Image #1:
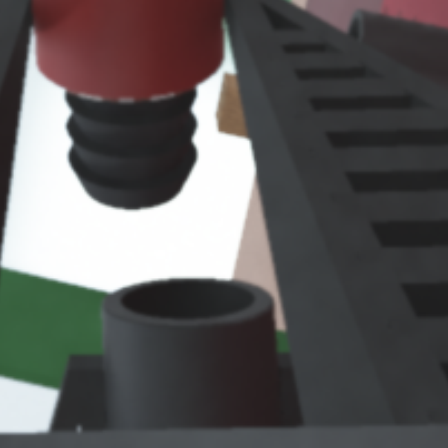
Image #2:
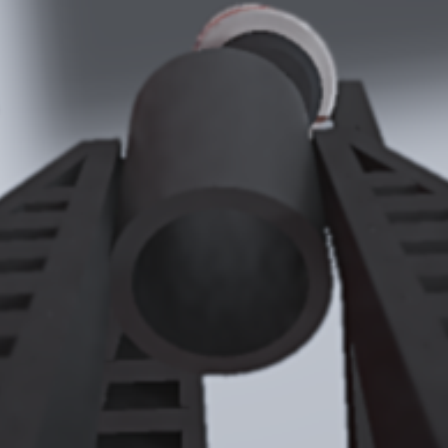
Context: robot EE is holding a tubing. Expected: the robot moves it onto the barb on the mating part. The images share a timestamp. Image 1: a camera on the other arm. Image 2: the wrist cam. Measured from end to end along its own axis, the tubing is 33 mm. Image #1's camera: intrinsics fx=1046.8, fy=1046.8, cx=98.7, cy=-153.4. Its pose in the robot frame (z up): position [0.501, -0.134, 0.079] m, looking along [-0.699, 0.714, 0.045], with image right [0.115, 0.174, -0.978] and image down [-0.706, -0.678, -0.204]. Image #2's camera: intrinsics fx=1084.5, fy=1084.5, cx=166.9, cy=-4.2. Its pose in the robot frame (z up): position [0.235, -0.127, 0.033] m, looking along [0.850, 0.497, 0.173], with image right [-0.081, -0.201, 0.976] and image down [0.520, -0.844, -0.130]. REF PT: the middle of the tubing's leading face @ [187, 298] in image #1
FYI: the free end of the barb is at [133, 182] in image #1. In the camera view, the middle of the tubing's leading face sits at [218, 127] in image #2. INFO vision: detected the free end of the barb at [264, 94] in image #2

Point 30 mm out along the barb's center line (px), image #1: [139, 376]
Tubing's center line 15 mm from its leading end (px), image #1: [193, 418]
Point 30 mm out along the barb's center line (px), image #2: [274, 118]
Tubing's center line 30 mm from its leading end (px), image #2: [219, 266]
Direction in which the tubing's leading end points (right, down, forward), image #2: [0.04, -0.36, 0.93]
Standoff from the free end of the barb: 16 mm
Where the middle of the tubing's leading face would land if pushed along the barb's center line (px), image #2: [218, 113]
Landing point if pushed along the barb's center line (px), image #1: [185, 191]

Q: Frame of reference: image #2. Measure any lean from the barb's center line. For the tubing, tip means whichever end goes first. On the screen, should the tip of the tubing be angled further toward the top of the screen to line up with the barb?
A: No

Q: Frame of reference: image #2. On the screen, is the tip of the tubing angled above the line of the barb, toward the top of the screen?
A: Yes

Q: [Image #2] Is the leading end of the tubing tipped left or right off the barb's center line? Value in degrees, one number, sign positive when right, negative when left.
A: -0.5

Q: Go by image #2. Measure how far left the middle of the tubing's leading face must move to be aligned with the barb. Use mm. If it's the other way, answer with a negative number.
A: -7

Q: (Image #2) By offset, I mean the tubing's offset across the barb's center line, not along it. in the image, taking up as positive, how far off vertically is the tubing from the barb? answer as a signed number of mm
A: -3 mm

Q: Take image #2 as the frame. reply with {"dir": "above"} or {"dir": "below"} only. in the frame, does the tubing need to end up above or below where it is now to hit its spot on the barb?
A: {"dir": "above"}

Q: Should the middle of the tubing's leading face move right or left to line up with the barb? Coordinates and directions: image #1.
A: Left

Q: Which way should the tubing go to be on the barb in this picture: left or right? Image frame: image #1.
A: left
